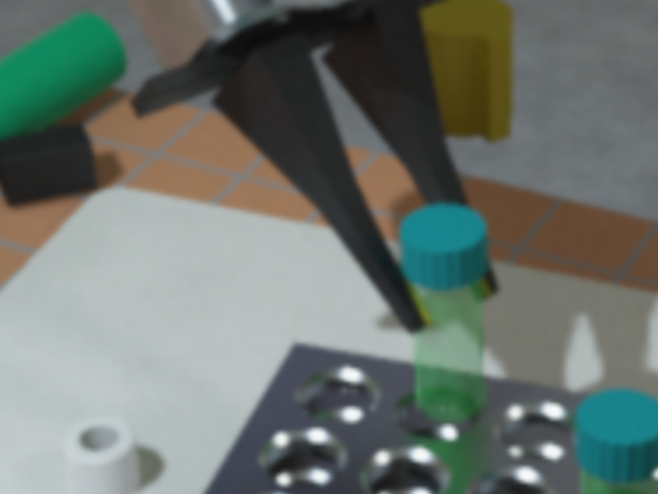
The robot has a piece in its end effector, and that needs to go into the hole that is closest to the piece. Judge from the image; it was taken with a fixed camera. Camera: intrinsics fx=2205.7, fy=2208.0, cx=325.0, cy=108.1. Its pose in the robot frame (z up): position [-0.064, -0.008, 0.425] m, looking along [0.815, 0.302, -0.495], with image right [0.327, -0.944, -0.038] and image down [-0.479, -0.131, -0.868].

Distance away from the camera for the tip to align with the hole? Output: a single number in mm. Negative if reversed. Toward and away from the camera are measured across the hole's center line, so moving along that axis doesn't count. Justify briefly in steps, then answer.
Tip at (451, 403), hole at (436, 412)
Gap along the axis ≈ 0.5 mm
Pushed straight in, it lands at (451, 404)
Its miss has a component of 8.2 px away from the camera
Scale that way ≈ 2.13 px/mm
Offset = 8.2 / 2.13 = 3.8 mm
Final answer: -3.8

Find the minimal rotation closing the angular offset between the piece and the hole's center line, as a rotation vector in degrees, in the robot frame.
[1, 2, 0]

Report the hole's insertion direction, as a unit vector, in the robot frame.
[0.00, 0.00, -1.00]

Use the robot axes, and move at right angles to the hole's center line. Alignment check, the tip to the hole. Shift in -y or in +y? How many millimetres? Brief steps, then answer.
Move right ≈ -4.4 mm, along [0.29, -0.96, 0.00]
Move away from the camera ≈ -3.9 mm, along [0.96, 0.29, 0.00]
y: -4.4 × -0.96 + -3.9 × 0.29 = 3.1 mm
Final answer: +y, 3.1 mm

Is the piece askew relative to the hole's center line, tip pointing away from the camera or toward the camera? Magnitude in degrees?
away, 1°

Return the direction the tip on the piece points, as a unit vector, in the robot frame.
[0.03, -0.02, -1.00]
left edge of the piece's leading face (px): (421, 404)
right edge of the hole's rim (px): (473, 412)
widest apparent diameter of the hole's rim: 73 px
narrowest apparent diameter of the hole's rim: 45 px
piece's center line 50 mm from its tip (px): (444, 261)
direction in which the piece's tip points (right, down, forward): [0.07, 0.86, 0.51]
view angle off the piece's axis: 51°
